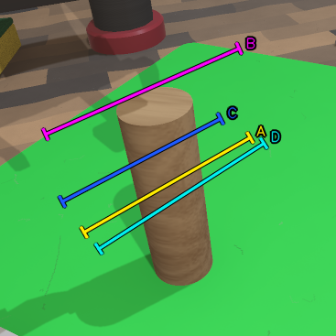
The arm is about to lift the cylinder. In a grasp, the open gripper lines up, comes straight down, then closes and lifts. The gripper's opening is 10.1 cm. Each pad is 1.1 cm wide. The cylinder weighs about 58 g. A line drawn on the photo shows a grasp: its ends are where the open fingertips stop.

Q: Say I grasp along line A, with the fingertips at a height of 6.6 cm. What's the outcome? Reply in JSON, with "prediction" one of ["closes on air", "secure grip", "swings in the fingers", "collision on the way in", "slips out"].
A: {"prediction": "secure grip"}
